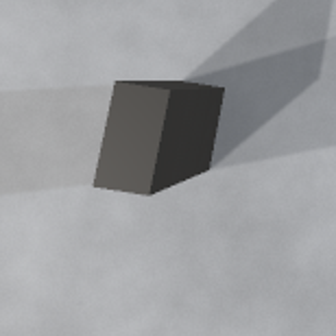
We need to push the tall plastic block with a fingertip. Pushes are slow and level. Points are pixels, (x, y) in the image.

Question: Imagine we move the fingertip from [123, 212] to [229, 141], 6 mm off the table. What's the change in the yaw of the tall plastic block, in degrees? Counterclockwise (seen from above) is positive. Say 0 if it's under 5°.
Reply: 34
